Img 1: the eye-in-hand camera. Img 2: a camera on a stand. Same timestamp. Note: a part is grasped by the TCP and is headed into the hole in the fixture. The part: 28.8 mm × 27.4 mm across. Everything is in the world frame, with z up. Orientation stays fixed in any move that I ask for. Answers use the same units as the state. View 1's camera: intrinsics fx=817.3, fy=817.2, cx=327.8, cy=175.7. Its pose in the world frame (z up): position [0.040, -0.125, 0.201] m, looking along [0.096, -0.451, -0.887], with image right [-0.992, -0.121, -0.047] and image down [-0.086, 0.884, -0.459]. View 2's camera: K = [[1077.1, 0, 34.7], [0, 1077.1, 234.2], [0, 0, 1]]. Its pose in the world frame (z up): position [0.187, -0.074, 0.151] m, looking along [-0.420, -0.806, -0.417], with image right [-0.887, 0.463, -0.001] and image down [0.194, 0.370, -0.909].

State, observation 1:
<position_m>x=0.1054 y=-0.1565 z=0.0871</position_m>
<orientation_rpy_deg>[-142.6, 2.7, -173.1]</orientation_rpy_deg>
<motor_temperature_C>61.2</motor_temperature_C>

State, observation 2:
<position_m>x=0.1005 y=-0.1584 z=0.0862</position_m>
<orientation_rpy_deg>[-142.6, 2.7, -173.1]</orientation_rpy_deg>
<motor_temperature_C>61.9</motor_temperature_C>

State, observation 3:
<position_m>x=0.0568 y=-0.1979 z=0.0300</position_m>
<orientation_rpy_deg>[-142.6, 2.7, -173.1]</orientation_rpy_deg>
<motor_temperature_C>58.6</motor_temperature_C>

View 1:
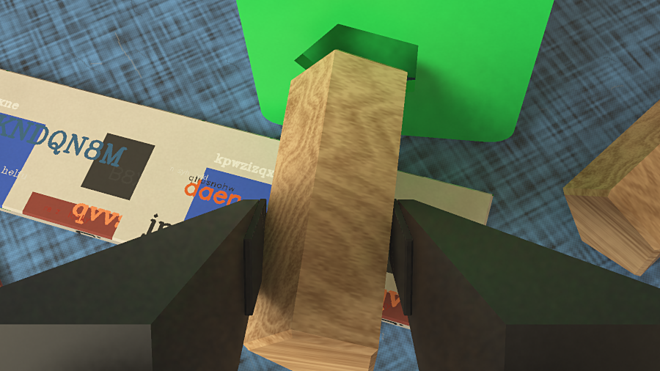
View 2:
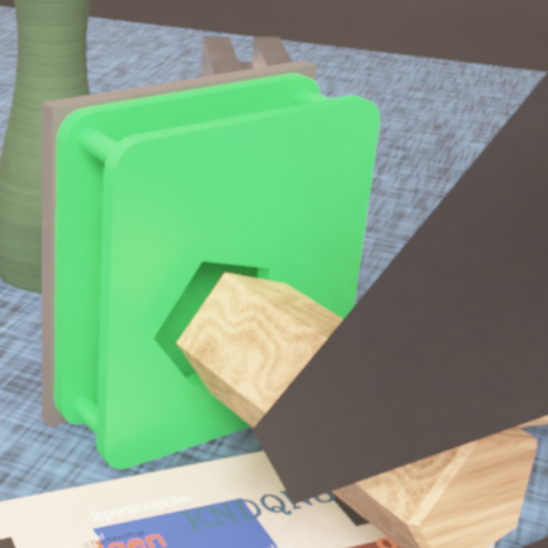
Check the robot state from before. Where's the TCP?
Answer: x=0.0568 y=-0.1979 z=0.0300
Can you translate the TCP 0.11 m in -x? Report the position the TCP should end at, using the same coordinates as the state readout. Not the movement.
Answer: x=-0.0532 y=-0.1979 z=0.0300
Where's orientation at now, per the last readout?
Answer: [-142.6, 2.7, -173.1]
